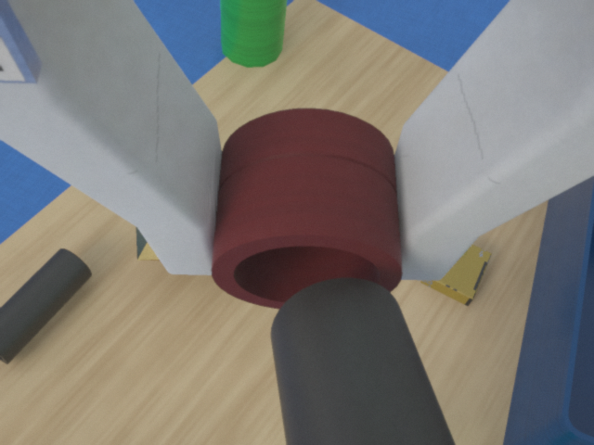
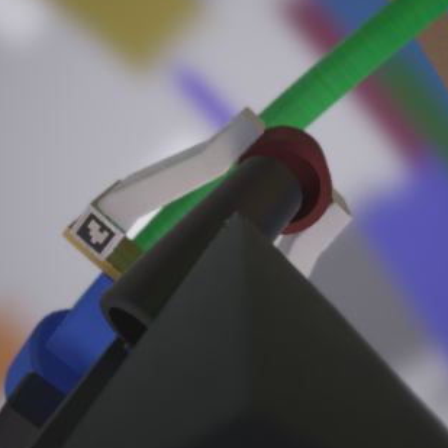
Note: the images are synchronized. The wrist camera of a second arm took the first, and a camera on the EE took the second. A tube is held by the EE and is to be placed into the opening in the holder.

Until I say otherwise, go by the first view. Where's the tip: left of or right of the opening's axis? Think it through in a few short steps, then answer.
Tip at (336, 329), opening at (306, 278)
Gap along the axis ≈ 9.3 mm
Pushed straight in, it lands at (336, 278)
Its miss has a component of 29.6 px right
Scale that way ≈ 5.74 px/mm
Offset = 29.6 / 5.74 = 5.2 mm
So: right

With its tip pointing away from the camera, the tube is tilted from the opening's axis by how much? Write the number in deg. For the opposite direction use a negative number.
27

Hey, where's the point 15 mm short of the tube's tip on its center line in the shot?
(355, 400)

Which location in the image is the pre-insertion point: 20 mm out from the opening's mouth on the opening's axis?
(305, 393)

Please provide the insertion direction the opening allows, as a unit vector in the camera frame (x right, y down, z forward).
[0.02, -0.88, 0.47]

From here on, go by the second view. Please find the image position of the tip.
(268, 188)

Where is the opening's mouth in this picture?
(281, 189)

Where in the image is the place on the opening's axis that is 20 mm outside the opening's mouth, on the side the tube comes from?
(280, 212)

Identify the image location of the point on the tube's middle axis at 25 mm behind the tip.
(223, 237)

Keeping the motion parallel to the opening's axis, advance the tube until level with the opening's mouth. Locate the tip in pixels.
(269, 179)

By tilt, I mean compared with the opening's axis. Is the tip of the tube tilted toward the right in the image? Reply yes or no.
yes

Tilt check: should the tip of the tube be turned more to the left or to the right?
left
